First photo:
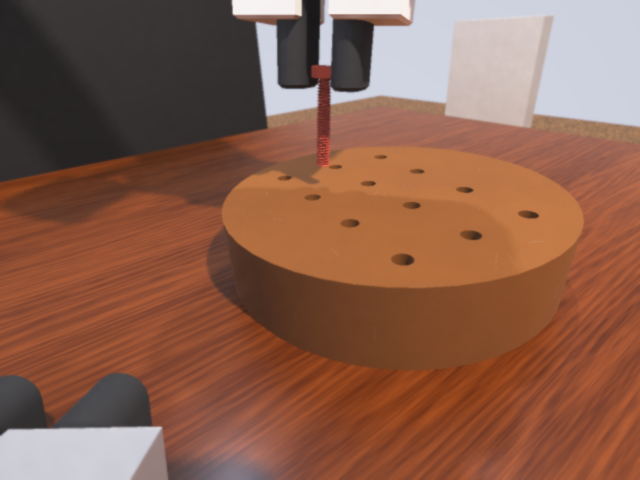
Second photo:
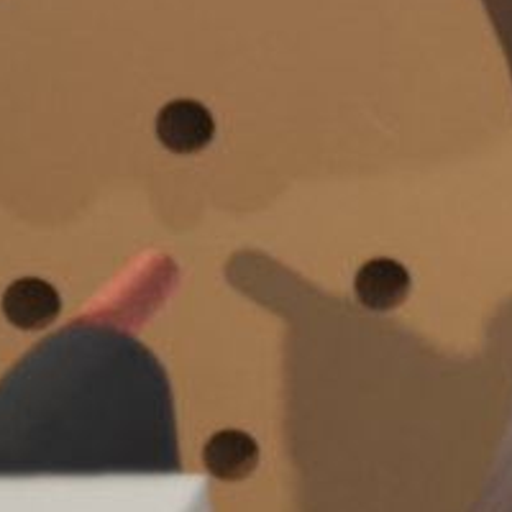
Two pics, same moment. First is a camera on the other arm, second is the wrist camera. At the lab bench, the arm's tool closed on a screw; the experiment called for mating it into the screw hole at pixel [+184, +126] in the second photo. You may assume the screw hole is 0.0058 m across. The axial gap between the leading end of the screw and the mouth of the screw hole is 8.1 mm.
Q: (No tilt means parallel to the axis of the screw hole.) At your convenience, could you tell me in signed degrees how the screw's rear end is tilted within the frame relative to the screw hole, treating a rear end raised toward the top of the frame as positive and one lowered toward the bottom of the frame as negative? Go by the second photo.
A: -4°
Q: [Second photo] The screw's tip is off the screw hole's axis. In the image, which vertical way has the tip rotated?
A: Up
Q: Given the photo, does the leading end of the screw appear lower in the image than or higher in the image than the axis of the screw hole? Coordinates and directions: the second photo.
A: lower
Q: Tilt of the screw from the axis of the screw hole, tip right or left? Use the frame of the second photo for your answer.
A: right
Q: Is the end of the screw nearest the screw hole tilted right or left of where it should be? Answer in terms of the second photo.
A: right
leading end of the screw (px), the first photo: (322, 165)
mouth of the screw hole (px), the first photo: (312, 197)
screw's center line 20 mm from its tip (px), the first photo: (323, 107)
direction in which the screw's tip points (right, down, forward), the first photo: [-0.01, 0.90, 0.44]
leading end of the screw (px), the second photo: (155, 274)
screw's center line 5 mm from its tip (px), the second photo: (128, 301)
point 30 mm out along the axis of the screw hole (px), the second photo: (18, 244)
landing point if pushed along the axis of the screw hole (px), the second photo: (189, 240)
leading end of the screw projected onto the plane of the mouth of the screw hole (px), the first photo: (324, 186)
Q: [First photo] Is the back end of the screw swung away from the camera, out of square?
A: Yes
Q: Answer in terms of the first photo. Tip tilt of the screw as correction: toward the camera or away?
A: As correction, the tip should be tilted 2° away from the camera.
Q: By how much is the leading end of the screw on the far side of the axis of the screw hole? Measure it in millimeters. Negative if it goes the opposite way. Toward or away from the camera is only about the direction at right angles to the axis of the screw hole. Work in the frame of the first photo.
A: 11
